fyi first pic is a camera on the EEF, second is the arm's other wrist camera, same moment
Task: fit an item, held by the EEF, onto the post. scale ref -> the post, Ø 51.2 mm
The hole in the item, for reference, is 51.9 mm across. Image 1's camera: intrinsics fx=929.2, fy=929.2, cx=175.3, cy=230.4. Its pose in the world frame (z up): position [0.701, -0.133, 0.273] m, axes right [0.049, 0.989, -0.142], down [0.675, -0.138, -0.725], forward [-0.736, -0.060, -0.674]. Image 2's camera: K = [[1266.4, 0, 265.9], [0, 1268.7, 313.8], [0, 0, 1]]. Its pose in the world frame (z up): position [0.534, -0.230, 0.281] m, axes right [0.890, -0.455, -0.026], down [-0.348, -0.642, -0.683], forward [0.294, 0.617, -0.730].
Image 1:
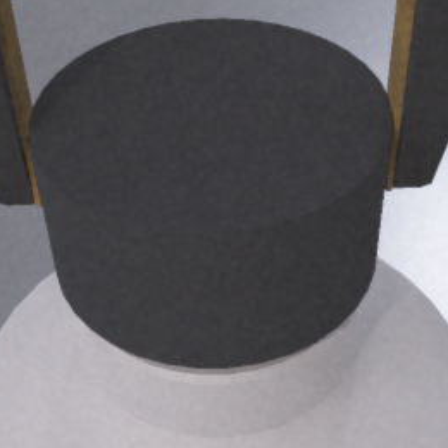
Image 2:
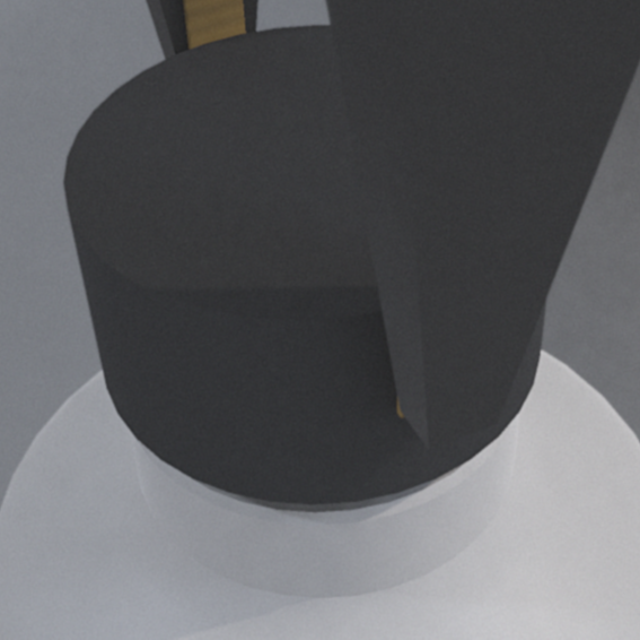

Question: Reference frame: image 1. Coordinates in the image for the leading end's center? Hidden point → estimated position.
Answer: (214, 244)

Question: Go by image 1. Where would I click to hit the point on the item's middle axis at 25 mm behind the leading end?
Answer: (209, 126)

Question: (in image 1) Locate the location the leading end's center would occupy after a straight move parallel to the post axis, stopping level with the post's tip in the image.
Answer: (215, 263)

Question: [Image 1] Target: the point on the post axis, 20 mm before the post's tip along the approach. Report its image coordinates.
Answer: (211, 174)

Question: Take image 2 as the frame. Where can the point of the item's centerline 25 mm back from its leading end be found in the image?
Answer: (310, 172)

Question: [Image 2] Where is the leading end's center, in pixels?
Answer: (318, 334)

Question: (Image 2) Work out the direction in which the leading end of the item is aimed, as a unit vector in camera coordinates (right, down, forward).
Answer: [0.07, 0.73, 0.68]

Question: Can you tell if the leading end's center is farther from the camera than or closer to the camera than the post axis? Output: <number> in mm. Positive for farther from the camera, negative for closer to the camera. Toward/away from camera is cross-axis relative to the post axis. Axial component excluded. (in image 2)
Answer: 0

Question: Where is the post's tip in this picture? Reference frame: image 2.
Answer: (320, 359)

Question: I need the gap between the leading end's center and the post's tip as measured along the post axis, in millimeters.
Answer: 5 mm

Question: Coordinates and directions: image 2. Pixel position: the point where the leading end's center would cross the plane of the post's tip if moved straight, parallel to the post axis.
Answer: (320, 359)

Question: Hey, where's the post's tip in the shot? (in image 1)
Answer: (215, 263)

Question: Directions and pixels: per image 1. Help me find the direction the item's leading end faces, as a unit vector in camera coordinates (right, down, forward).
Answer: [0.06, 0.73, 0.68]

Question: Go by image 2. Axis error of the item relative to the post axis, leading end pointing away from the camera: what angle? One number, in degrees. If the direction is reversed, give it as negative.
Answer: -0.1

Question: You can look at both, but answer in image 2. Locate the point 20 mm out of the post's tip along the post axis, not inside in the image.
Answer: (314, 238)
